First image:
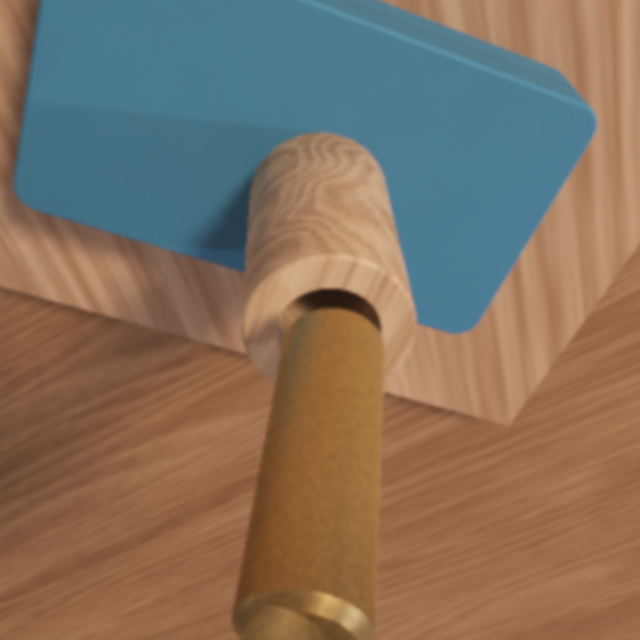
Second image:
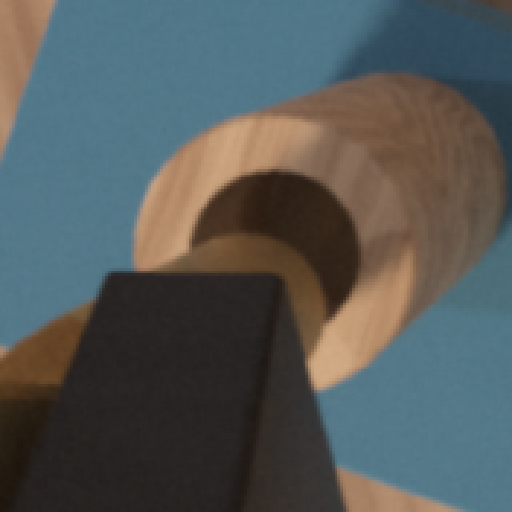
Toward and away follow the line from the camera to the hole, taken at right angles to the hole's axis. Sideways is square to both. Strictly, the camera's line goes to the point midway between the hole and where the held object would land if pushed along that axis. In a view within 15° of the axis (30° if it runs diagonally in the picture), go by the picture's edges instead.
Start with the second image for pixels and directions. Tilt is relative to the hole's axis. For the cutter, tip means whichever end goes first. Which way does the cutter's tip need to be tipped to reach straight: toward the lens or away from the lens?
Toward the lens, by 8°.
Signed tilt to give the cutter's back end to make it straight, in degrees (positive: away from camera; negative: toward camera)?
+8°
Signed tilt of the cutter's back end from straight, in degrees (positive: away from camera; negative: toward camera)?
-8°
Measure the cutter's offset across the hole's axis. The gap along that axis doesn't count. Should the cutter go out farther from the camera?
No
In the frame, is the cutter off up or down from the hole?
down
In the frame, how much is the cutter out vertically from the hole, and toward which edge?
2.7 mm, toward the bottom edge
